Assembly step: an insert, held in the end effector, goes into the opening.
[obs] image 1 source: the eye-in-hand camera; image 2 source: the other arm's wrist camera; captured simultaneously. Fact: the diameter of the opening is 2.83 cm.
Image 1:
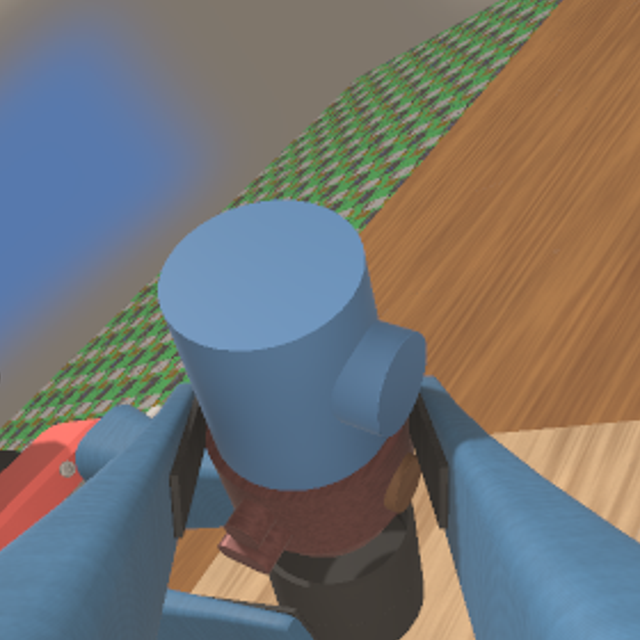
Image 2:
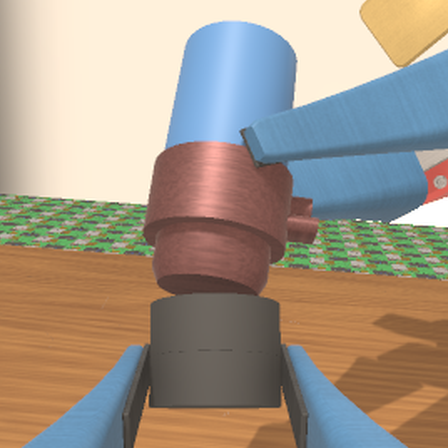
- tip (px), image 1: (330, 499)
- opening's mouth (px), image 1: (334, 520)
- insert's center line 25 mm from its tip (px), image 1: (307, 425)
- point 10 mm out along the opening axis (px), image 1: (327, 487)
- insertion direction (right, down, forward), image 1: [0.16, 0.74, 0.66]
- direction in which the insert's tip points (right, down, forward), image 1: [0.17, 0.63, 0.76]
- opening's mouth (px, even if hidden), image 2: (215, 305)
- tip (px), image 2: (207, 290)
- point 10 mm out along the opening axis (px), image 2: (215, 265)
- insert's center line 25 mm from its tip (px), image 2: (221, 192)
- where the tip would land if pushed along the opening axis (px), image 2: (207, 304)
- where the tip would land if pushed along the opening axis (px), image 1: (333, 511)
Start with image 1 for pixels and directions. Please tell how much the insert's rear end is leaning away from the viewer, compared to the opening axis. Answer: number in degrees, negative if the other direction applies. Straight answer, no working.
-8
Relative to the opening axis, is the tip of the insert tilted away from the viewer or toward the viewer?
away
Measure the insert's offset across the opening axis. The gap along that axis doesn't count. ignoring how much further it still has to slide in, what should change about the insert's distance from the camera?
make it closer
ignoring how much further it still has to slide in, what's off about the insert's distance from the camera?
it's too far
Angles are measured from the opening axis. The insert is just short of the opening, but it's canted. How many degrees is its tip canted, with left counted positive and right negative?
-2°
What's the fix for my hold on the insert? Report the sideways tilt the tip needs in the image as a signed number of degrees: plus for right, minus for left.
-2°
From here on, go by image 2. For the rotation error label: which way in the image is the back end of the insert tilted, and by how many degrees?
Right, 8°
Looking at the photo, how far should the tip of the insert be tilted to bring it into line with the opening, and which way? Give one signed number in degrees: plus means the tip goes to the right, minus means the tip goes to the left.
8°
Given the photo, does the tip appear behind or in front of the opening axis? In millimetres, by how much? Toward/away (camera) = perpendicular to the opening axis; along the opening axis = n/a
in front, 1.5 mm
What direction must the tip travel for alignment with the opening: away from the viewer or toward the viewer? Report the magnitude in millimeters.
away, 1.5 mm
